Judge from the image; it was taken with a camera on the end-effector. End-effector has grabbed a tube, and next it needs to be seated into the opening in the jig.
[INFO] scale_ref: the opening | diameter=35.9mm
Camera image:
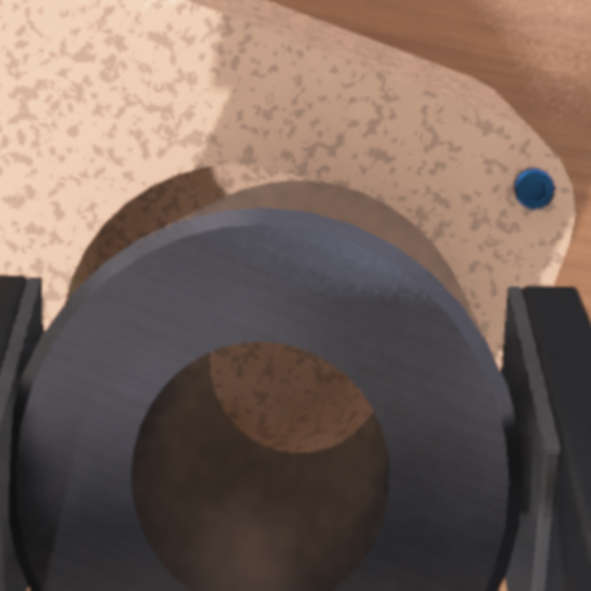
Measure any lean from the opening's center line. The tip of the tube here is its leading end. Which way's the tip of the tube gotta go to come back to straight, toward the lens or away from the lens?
Toward
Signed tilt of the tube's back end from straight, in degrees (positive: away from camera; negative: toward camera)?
-8°
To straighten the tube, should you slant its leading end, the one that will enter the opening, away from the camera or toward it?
toward
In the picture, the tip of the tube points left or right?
right
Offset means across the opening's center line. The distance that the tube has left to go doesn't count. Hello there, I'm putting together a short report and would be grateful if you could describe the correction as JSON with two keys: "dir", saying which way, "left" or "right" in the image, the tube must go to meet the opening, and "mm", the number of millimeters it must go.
{"dir": "left", "mm": 6.5}
